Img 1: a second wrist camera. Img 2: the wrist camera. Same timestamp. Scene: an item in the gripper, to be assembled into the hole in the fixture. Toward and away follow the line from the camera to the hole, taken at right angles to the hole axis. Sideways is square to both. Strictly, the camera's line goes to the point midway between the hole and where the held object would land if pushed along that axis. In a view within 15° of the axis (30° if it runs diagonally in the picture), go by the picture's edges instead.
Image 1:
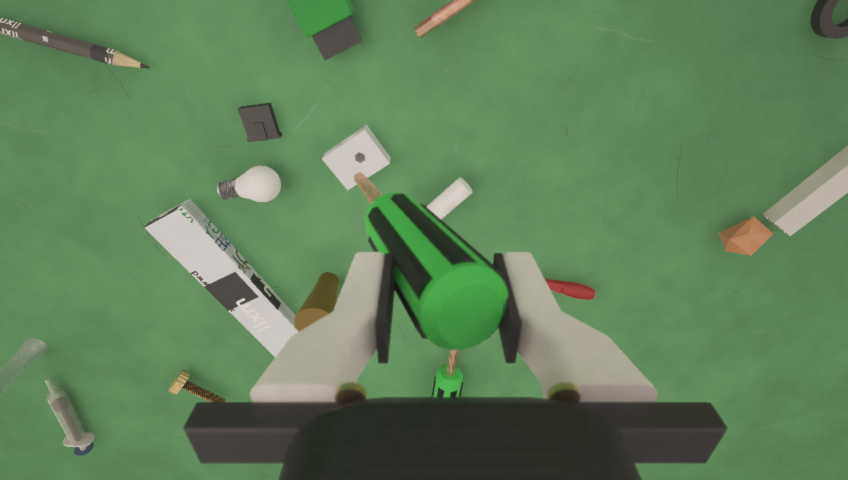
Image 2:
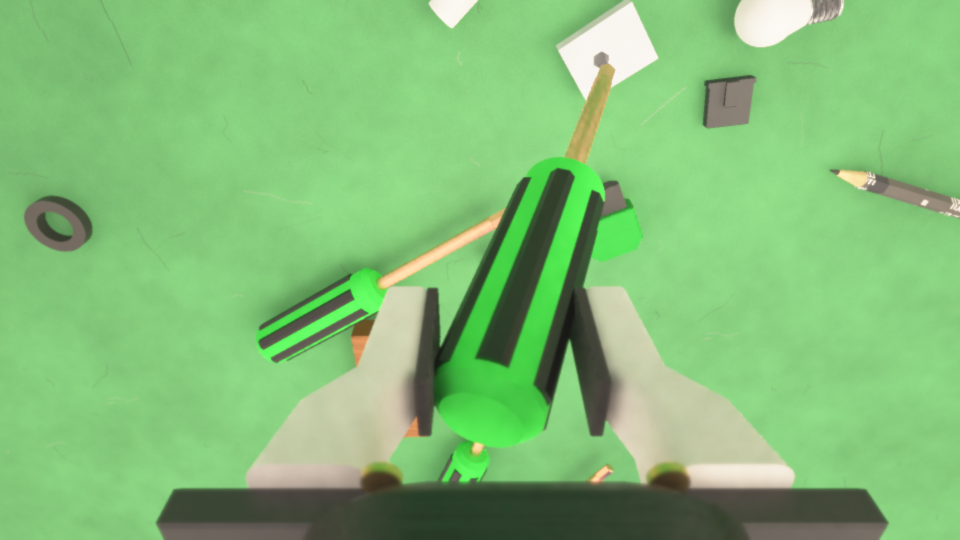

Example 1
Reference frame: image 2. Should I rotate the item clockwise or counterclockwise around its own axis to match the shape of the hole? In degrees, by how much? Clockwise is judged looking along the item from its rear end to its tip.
counterclockwise, 14°

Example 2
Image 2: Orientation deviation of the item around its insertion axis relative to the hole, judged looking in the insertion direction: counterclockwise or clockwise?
clockwise

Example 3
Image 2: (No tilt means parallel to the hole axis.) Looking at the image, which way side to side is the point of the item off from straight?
Right

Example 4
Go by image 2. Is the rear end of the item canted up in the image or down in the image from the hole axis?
down

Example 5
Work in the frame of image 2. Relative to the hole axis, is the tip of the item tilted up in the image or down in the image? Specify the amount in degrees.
up, 11°

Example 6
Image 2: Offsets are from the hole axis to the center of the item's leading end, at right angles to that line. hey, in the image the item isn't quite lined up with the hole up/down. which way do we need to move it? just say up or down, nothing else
down

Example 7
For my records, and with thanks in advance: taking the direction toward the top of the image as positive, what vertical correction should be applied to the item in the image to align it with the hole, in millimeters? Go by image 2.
-1 mm

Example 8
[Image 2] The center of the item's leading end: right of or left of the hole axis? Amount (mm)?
left, 3 mm

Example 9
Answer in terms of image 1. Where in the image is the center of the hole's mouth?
(359, 157)

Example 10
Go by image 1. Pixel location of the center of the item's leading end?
(359, 177)

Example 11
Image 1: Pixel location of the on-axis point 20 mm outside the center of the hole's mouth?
(355, 170)

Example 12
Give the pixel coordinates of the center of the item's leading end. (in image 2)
(607, 71)

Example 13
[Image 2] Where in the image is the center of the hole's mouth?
(601, 60)

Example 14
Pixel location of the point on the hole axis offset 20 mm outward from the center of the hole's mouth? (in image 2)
(610, 71)

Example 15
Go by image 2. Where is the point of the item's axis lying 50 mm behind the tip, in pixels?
(582, 139)

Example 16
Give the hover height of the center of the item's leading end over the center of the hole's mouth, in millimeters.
26 mm

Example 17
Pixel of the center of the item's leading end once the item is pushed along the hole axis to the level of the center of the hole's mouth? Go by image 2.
(594, 56)

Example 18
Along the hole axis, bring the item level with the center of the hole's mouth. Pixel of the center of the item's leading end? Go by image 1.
(364, 160)

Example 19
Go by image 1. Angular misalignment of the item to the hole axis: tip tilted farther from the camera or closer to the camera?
farther
